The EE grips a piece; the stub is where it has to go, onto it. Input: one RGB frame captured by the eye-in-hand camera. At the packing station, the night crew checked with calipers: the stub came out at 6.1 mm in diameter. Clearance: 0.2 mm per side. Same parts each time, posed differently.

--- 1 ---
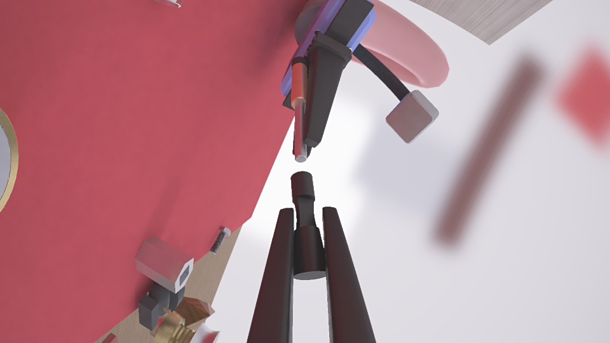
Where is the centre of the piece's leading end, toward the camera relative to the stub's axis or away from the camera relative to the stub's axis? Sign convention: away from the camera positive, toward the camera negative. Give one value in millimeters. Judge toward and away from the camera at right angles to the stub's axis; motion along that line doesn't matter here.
1.9

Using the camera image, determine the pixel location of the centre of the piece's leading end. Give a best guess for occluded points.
(301, 177)

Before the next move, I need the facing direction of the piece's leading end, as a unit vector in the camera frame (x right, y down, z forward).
[-0.08, -0.80, 0.59]

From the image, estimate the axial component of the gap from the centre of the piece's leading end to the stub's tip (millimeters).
9.0 mm

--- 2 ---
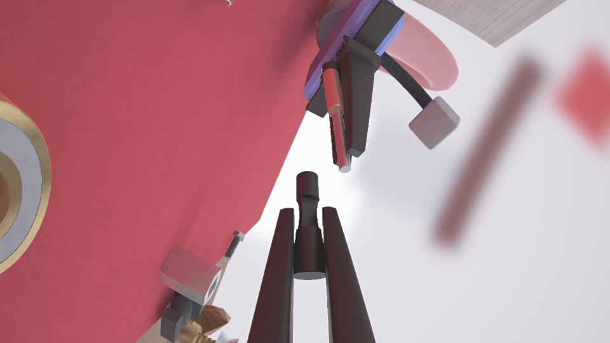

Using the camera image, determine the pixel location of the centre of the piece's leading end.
(307, 176)

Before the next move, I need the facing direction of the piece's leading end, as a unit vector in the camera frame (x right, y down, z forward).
[-0.01, -0.81, 0.59]

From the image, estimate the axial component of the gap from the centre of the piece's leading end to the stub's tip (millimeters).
2.8 mm

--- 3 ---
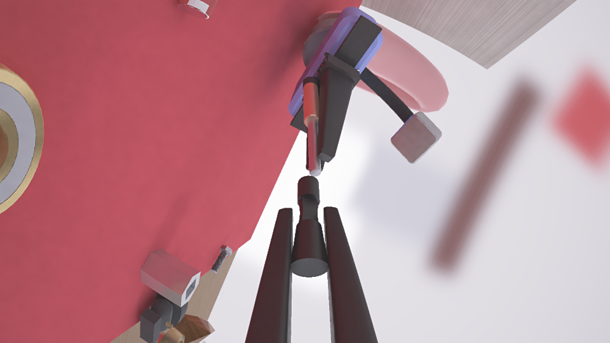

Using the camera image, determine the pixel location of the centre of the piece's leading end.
(308, 183)

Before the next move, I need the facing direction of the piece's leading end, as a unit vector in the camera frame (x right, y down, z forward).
[0.01, -0.62, 0.78]

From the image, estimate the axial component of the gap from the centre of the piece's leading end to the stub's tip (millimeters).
6.1 mm

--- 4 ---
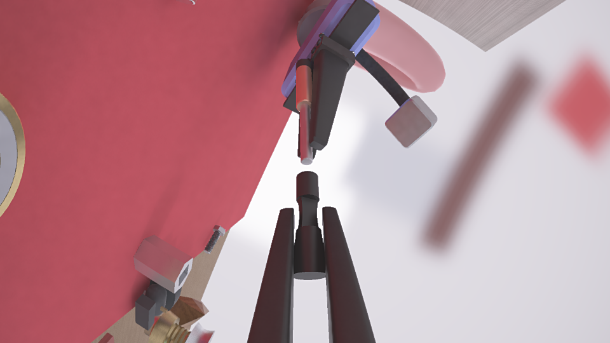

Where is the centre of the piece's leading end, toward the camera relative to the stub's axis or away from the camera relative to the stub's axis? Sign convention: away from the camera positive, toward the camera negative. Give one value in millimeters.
0.0

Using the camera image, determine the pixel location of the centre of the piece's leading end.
(307, 176)

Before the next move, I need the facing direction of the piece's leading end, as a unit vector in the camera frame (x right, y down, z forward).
[-0.01, -0.81, 0.59]

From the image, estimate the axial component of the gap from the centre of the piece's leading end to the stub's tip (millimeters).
8.6 mm

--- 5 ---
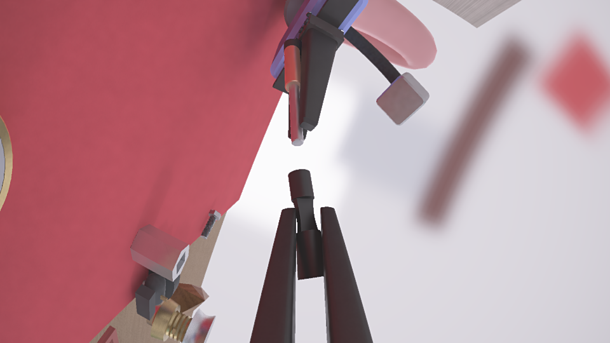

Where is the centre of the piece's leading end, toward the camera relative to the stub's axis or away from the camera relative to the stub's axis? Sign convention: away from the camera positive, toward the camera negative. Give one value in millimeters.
1.6

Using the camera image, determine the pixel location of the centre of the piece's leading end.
(299, 173)

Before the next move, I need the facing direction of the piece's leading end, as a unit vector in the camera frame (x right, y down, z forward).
[-0.14, -0.91, 0.40]

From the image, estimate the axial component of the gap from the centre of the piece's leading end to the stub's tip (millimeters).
16.0 mm

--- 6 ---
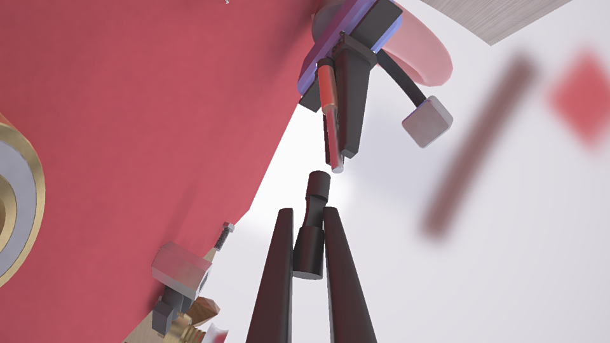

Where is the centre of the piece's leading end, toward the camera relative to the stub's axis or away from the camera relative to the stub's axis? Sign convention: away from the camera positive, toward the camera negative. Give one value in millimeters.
-1.7

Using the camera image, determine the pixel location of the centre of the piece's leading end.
(319, 176)

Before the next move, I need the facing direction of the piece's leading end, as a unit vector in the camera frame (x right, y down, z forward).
[0.16, -0.82, 0.55]

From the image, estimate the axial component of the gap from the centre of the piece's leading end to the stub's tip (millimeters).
3.2 mm

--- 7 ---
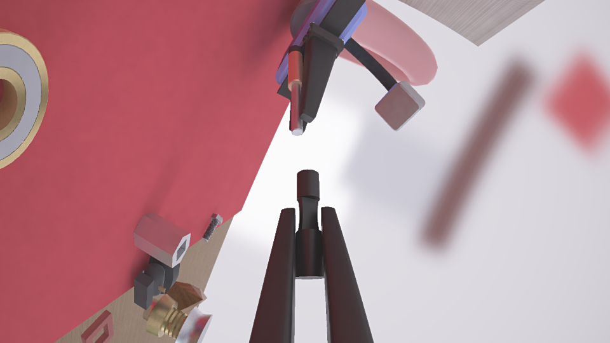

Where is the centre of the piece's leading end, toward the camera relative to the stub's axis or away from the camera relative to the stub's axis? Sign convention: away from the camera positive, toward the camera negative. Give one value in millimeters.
-1.1

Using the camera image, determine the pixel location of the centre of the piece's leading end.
(307, 174)

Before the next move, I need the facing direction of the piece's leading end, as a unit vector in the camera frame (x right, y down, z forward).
[0.00, -0.88, 0.47]

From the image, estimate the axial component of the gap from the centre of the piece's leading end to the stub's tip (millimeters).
27.7 mm

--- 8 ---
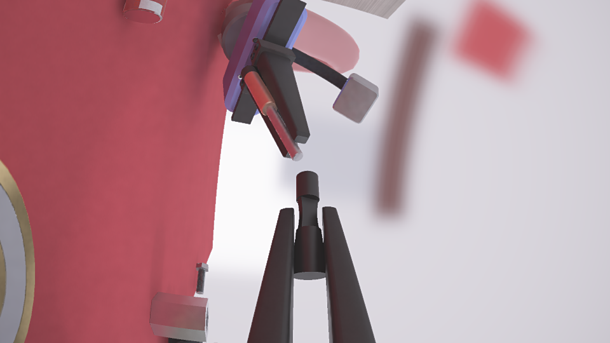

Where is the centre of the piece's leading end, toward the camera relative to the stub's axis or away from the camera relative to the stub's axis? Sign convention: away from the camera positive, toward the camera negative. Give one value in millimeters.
0.8

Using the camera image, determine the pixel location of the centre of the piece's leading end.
(307, 176)

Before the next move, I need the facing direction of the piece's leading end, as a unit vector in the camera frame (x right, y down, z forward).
[-0.01, -0.81, 0.59]

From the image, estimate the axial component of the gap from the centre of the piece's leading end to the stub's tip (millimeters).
11.7 mm
